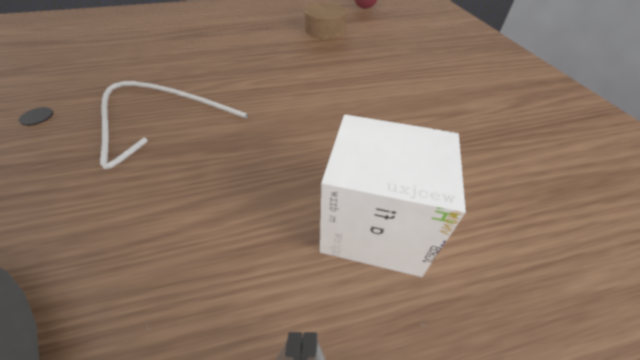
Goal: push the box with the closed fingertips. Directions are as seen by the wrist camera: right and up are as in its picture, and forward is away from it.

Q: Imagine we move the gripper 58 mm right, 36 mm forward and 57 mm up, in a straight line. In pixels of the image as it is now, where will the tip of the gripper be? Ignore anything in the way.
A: [410, 207]

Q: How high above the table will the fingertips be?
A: 32 mm

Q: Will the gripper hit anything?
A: Yes
